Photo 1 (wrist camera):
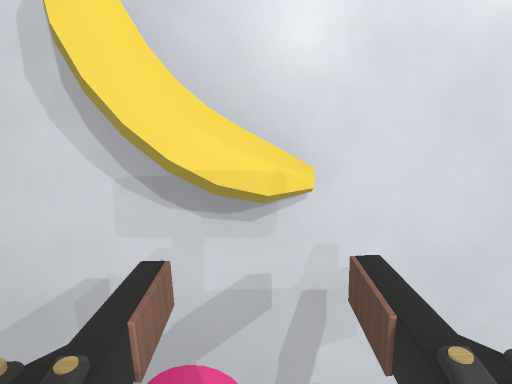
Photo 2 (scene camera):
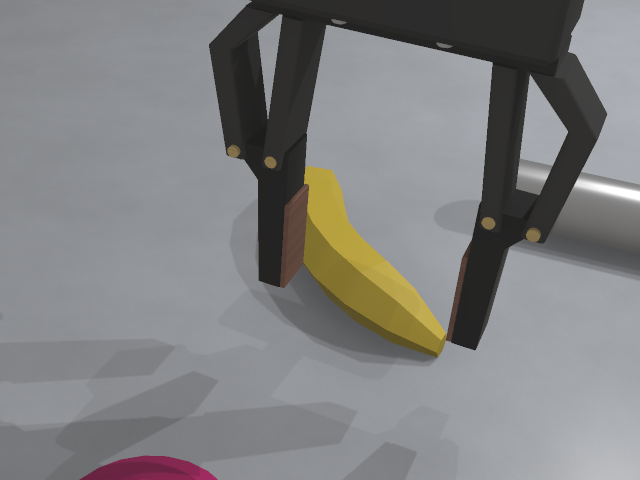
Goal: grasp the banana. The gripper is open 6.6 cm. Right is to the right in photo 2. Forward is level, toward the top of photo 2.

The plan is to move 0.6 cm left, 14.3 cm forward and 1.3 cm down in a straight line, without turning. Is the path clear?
Yes
